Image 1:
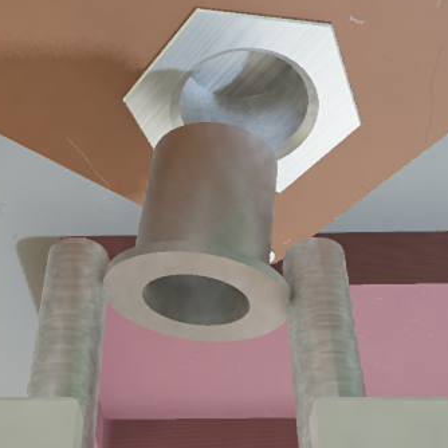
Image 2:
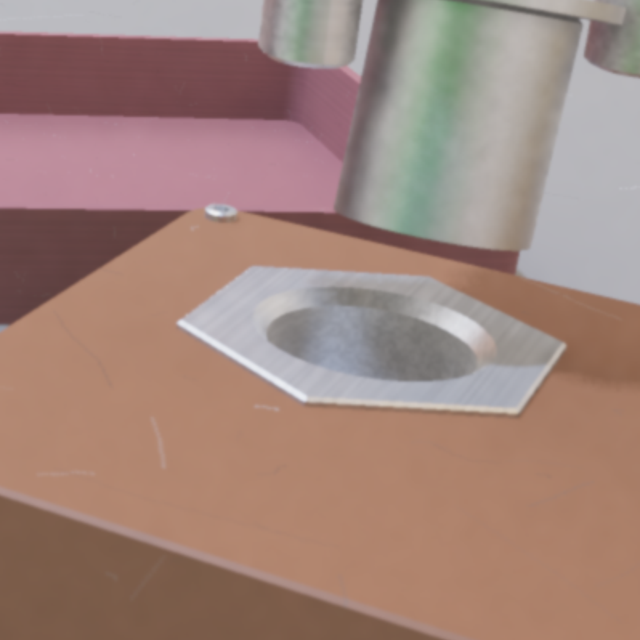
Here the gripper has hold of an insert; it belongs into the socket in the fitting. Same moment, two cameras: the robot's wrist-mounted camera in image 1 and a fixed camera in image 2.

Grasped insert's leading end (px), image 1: (214, 165)
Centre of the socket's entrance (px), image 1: (244, 113)
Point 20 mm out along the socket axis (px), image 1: (248, 180)
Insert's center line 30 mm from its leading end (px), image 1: (196, 297)
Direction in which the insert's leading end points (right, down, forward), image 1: [0.12, -0.87, 0.47]
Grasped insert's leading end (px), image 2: (430, 227)
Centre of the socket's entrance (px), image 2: (373, 331)
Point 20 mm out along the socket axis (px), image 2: (397, 183)
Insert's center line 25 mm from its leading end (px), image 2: (474, 31)
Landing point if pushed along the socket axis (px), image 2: (413, 325)
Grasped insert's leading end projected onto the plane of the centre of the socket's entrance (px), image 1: (213, 121)
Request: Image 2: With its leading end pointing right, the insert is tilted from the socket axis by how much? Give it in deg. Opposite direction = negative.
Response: -3
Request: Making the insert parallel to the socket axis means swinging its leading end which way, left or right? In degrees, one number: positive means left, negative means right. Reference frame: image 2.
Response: -3
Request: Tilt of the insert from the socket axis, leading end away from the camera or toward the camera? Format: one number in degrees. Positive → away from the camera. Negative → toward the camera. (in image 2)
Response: -11
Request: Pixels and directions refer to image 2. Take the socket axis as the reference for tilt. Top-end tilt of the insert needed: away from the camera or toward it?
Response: The top end needs tilting 11° toward the camera.
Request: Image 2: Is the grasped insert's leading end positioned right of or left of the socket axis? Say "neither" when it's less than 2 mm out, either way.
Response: Right
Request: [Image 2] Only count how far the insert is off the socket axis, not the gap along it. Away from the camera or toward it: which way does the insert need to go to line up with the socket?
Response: toward
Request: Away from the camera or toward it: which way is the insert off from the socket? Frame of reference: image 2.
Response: away
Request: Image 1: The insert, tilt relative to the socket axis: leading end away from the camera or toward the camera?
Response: Toward
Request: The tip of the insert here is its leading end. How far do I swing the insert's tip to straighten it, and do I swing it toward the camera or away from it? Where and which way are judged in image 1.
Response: 9°, away from the camera
